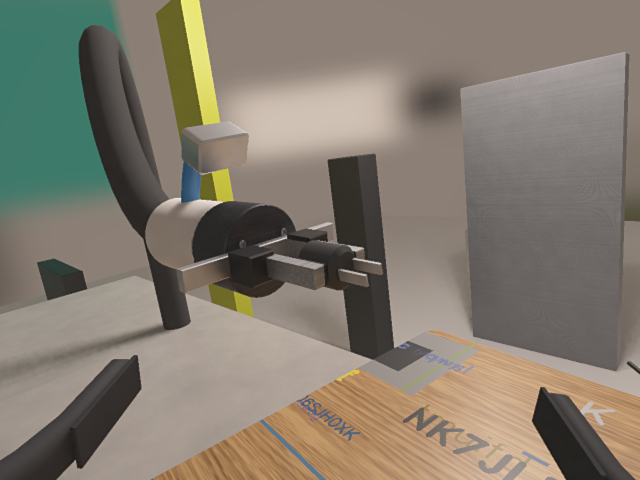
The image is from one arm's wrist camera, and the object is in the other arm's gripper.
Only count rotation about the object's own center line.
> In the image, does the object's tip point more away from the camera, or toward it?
Toward
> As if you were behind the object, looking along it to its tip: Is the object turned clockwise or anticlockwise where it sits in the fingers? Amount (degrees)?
11° clockwise
